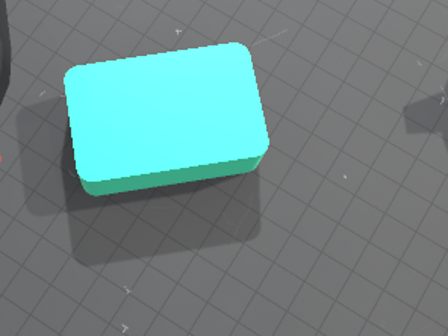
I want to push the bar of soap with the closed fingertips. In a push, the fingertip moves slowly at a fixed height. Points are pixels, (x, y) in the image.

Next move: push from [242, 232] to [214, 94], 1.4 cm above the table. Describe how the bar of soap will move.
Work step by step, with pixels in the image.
In the image, it goes mostly up.
The center of mass is at [164, 120].
The push's line passes right of the center of mass.
Pushing up, right of the center of mass, turns it counterclockwise.
Answer: It slides, and turns counterclockwise by about 40° (seen from above).
